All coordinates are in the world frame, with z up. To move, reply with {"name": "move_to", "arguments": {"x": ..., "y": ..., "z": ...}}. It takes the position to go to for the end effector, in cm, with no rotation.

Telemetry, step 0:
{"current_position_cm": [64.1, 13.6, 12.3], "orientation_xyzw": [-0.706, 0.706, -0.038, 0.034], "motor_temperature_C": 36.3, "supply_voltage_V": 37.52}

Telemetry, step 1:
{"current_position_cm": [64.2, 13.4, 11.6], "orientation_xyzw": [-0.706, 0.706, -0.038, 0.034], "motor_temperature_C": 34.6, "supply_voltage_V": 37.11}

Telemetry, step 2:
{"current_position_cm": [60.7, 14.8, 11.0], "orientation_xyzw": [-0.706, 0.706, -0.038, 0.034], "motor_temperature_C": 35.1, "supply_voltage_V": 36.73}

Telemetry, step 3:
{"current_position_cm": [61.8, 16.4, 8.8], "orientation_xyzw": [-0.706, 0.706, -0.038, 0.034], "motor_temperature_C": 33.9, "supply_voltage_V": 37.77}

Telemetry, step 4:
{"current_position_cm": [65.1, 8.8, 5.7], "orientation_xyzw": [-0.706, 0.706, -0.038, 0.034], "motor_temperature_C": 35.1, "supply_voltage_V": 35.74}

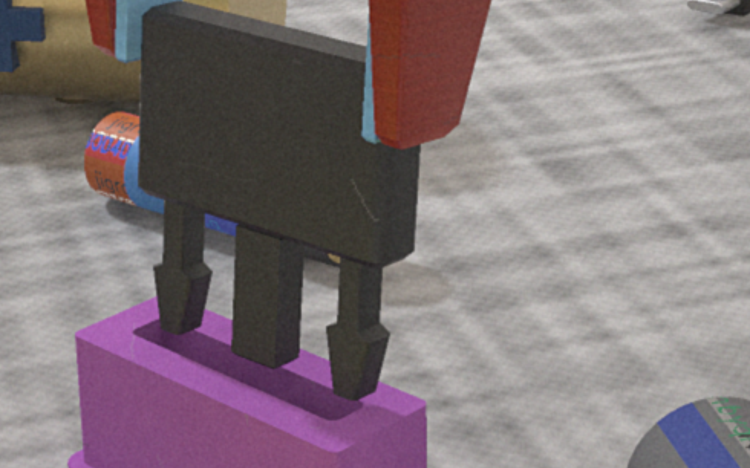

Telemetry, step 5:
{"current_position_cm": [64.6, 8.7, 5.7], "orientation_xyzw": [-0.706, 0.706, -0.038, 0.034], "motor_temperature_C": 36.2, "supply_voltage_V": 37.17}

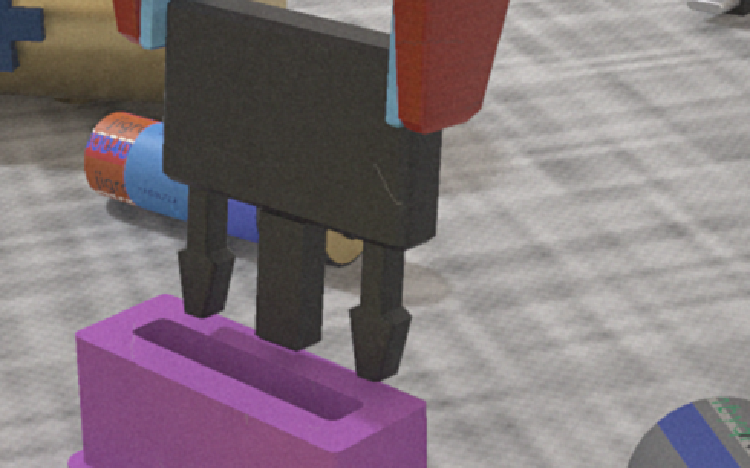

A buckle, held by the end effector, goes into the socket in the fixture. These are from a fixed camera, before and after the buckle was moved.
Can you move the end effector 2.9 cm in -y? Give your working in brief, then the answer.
Now at [64.6, 8.7, 5.7]
Move by [0.0, -2.9, 0.0]
x: 64.6 + 0.0 = 64.6
y: 8.7 - 2.9 = 5.8
z: 5.7 + 0.0 = 5.7
Final answer: {"name": "move_to", "arguments": {"x": 64.6, "y": 5.8, "z": 5.7}}
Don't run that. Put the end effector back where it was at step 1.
{"name": "move_to", "arguments": {"x": 64.2, "y": 13.4, "z": 11.6}}
